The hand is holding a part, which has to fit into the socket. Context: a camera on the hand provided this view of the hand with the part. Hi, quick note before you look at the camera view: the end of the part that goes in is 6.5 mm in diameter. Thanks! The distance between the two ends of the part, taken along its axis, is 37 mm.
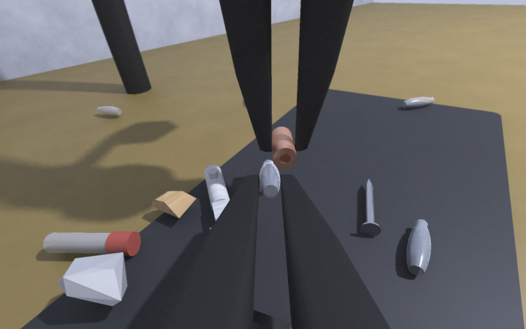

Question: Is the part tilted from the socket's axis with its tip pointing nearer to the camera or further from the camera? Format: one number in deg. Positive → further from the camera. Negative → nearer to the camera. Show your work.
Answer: If it were straight, the part would be seen about 31° from end-on
It's seen about 22° from end-on
Its back end leans 31 - 22 = 9° nearer to the camera, so its tip points further from the camera
So: 9

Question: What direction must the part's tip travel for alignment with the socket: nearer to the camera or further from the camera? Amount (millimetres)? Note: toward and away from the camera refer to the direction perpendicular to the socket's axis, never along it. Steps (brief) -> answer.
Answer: Tip at [268, 164], socket at [285, 158]
Gap along the axis ≈ 3.6 mm
Pushed straight in, it lands at [268, 161]
Its miss has a component of 0.8 px further from the camera
Scale that way ≈ 1.33 px/mm
Offset = 0.8 / 1.33 = 0.6 mm
So: 0.6 mm nearer

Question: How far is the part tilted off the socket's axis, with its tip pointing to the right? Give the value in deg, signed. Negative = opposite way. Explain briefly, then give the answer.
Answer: Tip at [268, 164]
30 mm back along its center line: [270, 185]
If it were straight, that would be at [270, 193]
The difference has a component of 1.1 px to the right
At about 1.86 px/mm, that's 1.1 / 1.86 = 0.6 mm
Its back end leans asin(0.6 / 30) = 1° that way, so its tip points to the left
So: -1

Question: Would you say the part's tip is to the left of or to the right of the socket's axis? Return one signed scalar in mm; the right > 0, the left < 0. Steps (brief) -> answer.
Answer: Tip at [268, 164], socket at [285, 158]
Gap along the axis ≈ 3.6 mm
Pushed straight in, it lands at [268, 161]
Its miss has a component of 16.9 px to the left
Scale that way ≈ 1.55 px/mm
Offset = 16.9 / 1.55 = 10.9 mm
So: -10.9
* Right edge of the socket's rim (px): [290, 157]
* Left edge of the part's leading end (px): [263, 164]
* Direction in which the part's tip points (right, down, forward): [-0.02, -0.39, 0.92]
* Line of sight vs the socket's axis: 30°
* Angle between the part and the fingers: 6°
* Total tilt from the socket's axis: 9°
